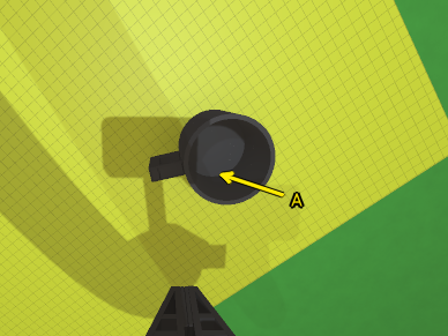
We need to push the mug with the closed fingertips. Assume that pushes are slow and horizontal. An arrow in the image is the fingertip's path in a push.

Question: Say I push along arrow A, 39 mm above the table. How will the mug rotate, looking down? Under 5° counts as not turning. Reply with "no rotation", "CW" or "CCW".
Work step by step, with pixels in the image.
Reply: The push goes from (282, 194) to (222, 174).
In the image, it goes mostly left.
The center of mass is at (211, 152).
The push's line passes below the center of mass.
Pushing left, below the center of mass, turns it clockwise.
Answer: CW
